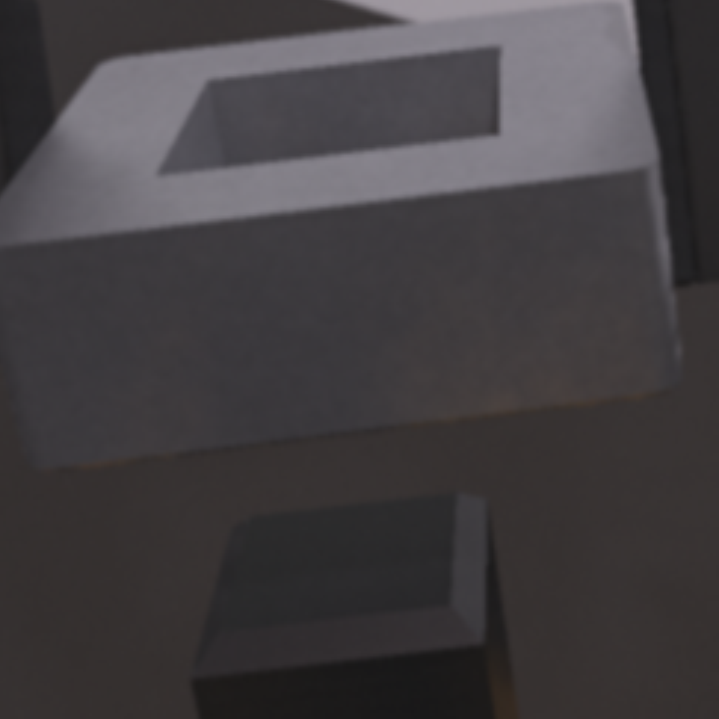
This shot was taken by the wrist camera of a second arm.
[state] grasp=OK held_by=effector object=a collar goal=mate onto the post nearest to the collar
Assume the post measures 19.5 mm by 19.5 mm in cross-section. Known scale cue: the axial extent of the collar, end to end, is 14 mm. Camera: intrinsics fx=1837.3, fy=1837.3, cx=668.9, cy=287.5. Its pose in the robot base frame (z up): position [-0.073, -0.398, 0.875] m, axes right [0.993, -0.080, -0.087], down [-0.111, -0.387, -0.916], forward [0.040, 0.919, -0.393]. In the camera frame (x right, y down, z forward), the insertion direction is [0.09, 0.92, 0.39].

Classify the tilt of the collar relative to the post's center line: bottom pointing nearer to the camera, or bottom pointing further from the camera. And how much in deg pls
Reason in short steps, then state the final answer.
If it were straight, the collar would be seen about 68° from end-on
It's seen about 68° from end-on
Its back end leans 68 - 68 = 0°
Answer: 0°
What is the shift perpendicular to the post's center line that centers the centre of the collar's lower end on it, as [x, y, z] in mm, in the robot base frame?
[-4.9, -1.6, 0.0]
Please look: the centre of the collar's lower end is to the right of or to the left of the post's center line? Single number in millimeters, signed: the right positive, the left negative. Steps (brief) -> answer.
Bottom at (377,304), post at (344,558)
Gap along the axis ≈ 18.4 mm
Pushed straight on, it lands at (415,538)
Its miss has a component of 73.3 px to the right
Scale that way ≈ 14.29 px/mm
Offset = 73.3 / 14.29 = 5.1 mm
Answer: 5.1
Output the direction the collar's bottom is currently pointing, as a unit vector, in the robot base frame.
[0.01, 0.00, -1.00]
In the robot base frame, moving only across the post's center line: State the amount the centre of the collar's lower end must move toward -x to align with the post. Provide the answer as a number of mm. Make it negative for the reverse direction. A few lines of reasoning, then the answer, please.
Move to the right ≈ -5.1 mm, along [0.99, 0.15, 0.00]
Move further from the camera ≈ -0.9 mm, along [-0.15, 0.99, 0.00]
x: -5.1 × 0.99 + -0.9 × -0.15 = -4.9 mm
Answer: 4.9
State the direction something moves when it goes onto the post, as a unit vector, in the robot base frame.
[0.00, 0.00, -1.00]
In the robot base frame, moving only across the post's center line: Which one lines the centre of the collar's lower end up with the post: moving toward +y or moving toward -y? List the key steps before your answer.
Move to the right ≈ -5.1 mm, along [0.99, 0.15, 0.00]
Move further from the camera ≈ -0.9 mm, along [-0.15, 0.99, 0.00]
y: -5.1 × 0.15 + -0.9 × 0.99 = -1.7 mm
Answer: -y
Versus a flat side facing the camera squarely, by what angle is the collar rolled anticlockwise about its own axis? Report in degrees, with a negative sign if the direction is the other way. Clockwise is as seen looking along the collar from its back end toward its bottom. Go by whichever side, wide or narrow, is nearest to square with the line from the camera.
-8
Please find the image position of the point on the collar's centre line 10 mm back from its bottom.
(352,165)
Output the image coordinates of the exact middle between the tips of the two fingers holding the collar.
(373,317)
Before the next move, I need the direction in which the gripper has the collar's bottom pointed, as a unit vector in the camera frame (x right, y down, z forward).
[0.10, 0.92, 0.39]
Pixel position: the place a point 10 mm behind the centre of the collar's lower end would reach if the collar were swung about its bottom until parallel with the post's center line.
(354,165)
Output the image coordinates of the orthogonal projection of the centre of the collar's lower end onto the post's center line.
(301,322)
